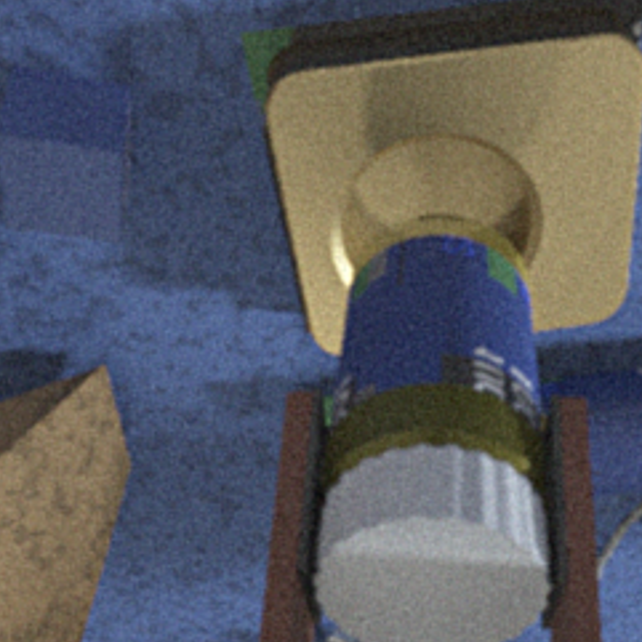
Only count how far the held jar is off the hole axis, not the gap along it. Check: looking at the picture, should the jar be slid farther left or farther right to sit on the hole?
Farther right
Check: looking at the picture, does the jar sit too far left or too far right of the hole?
Too far left
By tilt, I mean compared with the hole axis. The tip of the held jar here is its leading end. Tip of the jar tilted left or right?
Right
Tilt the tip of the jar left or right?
Left
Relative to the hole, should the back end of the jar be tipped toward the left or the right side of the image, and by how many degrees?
Toward the right side, 8 degrees
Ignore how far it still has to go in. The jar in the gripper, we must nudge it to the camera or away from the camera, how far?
Away from the camera, 1.8 mm.
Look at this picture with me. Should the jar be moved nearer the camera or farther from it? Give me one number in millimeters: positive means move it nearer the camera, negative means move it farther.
-1.8 mm
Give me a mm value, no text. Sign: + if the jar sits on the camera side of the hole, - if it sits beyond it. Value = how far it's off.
1.8
